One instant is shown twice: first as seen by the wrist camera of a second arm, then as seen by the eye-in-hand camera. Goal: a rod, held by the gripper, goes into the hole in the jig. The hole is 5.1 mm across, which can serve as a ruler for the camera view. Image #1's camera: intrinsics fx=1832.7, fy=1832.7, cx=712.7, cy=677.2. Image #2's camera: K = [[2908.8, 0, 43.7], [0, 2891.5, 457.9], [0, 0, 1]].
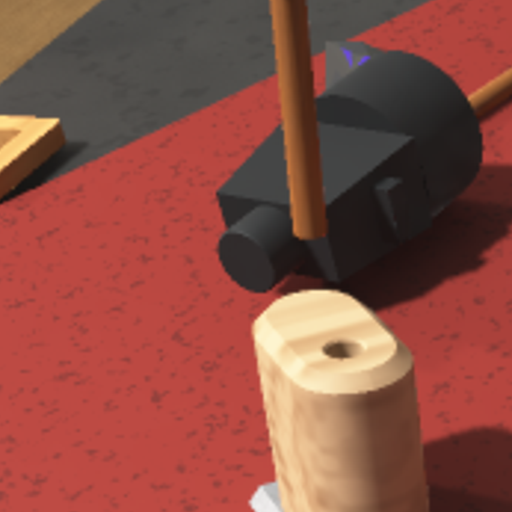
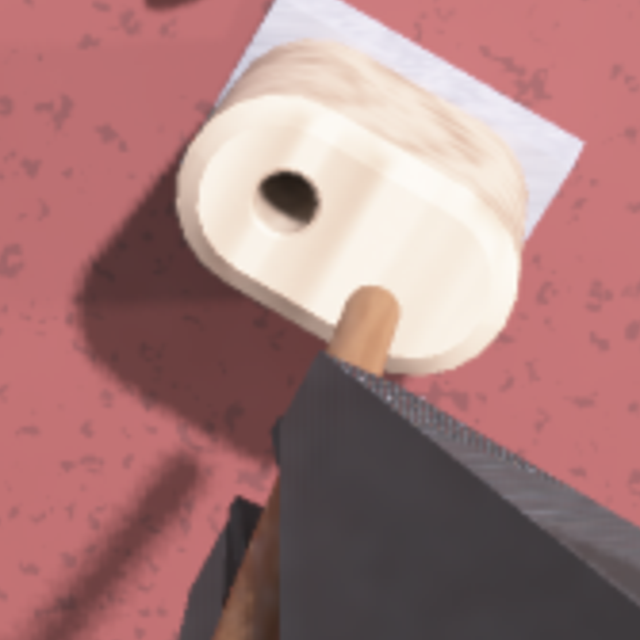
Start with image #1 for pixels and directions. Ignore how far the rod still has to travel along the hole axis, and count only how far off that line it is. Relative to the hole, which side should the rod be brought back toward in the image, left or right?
Right

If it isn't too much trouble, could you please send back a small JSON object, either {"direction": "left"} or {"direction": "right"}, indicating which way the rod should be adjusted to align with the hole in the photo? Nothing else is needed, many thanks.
{"direction": "right"}

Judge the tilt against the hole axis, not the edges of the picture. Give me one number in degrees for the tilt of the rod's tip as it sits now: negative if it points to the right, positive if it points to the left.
+2°

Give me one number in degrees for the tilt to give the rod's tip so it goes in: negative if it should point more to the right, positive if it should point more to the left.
-2°

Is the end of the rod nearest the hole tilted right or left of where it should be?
left

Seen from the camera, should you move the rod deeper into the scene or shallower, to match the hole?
Shallower

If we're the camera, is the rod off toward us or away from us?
away from us
